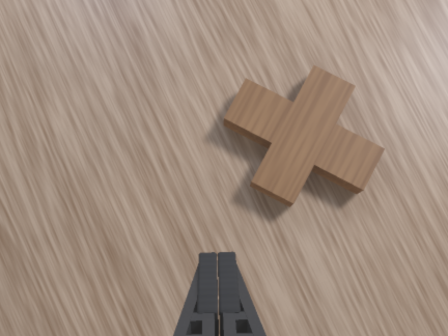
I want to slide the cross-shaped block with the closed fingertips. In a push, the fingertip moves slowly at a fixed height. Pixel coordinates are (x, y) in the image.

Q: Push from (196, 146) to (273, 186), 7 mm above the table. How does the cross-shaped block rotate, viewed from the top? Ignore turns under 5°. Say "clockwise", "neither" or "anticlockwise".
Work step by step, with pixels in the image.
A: In the image, it goes mostly right.
The center of mass is at (301, 136).
The push's line passes below the center of mass.
Pushing right, below the center of mass, turns it counterclockwise.
Answer: anticlockwise
